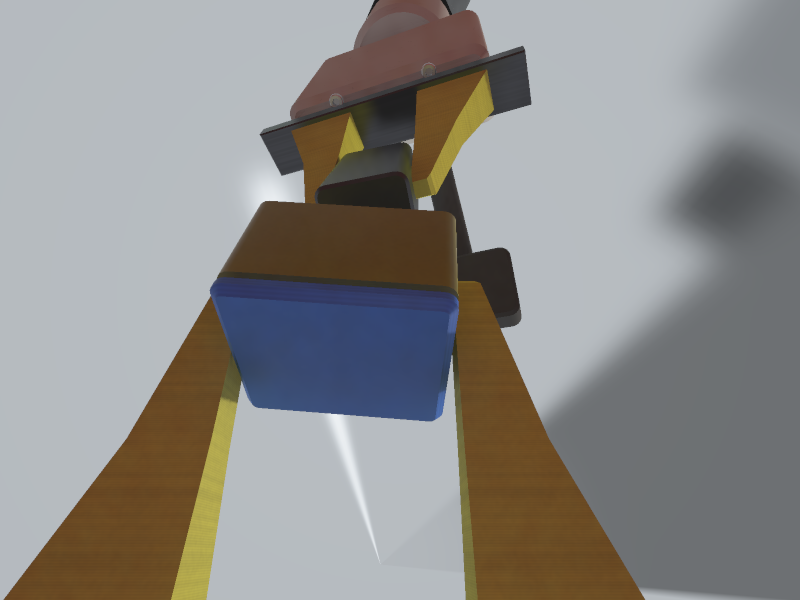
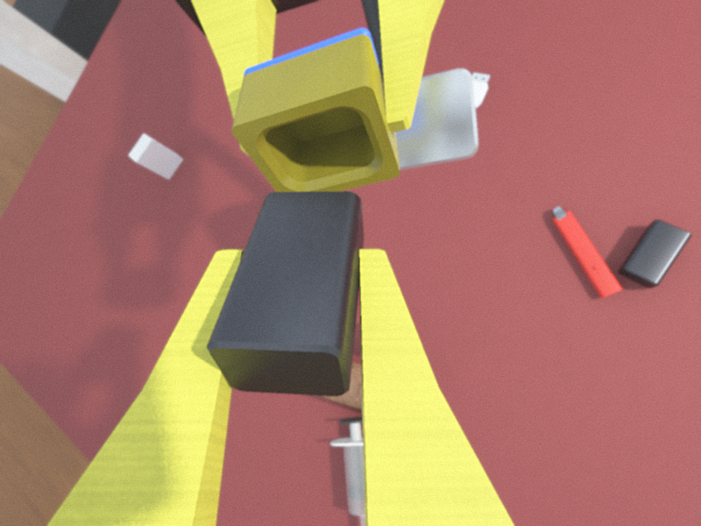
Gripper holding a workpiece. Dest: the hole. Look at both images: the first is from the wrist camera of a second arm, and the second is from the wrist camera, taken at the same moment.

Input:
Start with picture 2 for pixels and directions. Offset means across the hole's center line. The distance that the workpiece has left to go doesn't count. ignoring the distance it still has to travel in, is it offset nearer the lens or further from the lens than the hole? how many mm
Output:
further from the lens, 1.5 mm

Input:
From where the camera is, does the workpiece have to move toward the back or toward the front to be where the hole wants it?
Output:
front

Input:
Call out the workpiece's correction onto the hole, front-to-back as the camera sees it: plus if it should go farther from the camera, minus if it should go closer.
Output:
-1.5 mm

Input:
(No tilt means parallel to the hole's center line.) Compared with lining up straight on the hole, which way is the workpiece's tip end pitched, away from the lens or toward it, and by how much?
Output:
Away from the lens, 12°

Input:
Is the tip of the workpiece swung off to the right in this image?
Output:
Yes.

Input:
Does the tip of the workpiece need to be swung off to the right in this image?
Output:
No.

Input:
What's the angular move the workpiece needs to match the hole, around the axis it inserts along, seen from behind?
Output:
14 degrees counterclockwise

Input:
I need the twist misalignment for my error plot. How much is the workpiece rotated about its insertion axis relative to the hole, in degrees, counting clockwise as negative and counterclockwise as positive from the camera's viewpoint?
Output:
-14°

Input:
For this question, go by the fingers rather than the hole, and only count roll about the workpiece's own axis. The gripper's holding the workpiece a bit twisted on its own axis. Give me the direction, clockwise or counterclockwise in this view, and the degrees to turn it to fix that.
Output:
Clockwise, 5°
